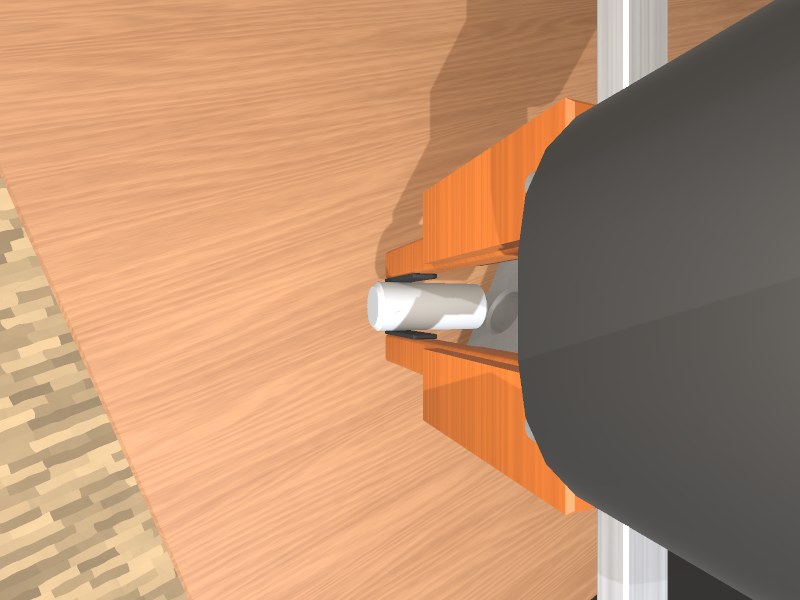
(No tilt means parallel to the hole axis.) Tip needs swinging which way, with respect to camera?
Toward the camera.
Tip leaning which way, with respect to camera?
Away from the camera.
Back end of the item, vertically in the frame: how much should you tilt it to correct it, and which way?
25°, up
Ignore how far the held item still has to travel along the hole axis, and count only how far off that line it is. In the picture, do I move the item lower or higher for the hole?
Move it higher in the picture.
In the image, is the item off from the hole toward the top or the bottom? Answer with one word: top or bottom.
bottom
